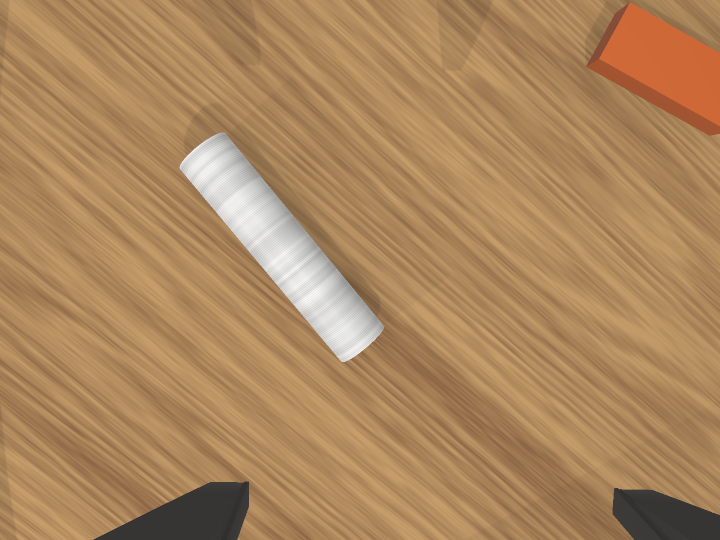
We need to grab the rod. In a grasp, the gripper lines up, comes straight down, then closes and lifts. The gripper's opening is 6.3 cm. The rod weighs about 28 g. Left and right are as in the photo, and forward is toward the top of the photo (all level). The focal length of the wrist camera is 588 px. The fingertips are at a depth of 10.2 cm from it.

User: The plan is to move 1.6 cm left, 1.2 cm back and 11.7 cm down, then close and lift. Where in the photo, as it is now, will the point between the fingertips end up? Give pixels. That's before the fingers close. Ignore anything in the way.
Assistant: (346, 375)

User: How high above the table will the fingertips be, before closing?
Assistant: 1.3 cm

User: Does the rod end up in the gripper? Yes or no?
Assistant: No

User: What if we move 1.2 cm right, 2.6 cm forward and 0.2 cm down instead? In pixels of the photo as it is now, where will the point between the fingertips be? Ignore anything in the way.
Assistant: (503, 349)

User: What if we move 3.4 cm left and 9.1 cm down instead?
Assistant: (289, 361)

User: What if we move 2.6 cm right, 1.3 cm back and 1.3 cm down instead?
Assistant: (555, 529)

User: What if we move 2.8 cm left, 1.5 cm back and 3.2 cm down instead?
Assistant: (290, 493)

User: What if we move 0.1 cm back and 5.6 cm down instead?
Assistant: (404, 400)

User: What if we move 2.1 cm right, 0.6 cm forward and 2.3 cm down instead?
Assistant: (515, 418)
